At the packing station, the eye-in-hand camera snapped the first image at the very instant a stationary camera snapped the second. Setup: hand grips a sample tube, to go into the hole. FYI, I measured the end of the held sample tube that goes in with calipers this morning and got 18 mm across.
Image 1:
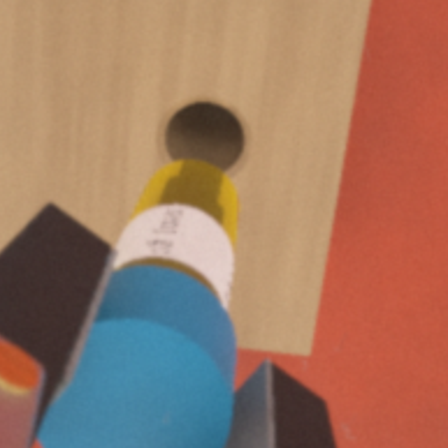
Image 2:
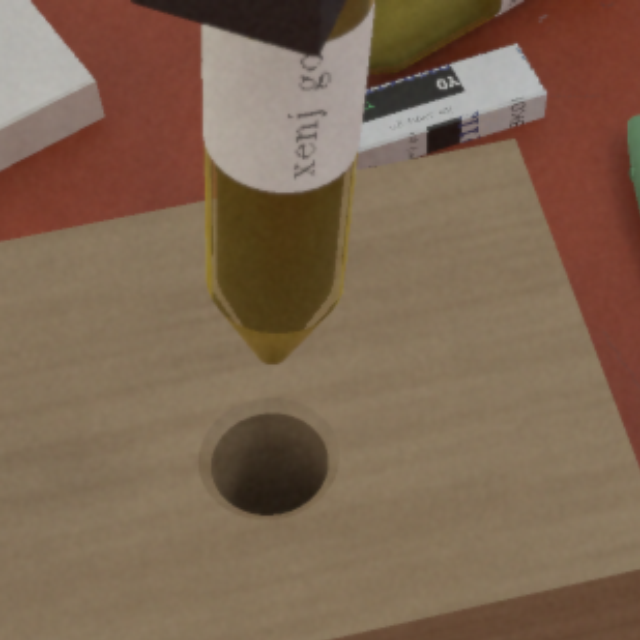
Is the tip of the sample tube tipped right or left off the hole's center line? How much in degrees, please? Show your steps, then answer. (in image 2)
Tip at (271, 351)
50 mm back along its center line: (284, 84)
If it were straight, that would be at (238, 97)
The difference has a component of 47.6 px right
At about 9.04 px/mm, that's 47.6 / 9.04 = 5.3 mm
Its tail end leans asin(5.3 / 50) = 6° that way, so its tip points left
Final answer: 6 degrees left
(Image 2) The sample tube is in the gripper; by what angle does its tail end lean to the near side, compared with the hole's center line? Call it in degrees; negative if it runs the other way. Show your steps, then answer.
If it were straight, the sample tube would be seen about 34° from end-on
It's seen about 36° from end-on
Its tail end leans 36 - 34 = 2° to the far side, so its tip points to the near side
Final answer: -2
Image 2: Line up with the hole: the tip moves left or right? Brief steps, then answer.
Tip at (271, 351), hole at (268, 457)
Gap along the axis ≈ 29.7 mm
Pushed straight in, it lands at (286, 457)
Its miss has a component of 17.0 px right
Scale that way ≈ 6.37 px/mm
Offset = 17.0 / 6.37 = 2.7 mm
Final answer: left
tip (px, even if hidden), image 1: (197, 181)
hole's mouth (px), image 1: (204, 142)
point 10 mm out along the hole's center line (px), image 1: (200, 157)
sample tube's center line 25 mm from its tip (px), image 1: (185, 223)
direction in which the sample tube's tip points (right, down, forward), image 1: [0.03, -0.27, 0.96]
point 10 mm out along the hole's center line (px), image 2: (263, 424)
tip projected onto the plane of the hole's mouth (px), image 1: (208, 131)
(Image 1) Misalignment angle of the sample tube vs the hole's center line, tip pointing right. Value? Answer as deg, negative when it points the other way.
1
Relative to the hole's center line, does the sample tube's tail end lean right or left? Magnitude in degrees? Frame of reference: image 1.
1 degree left
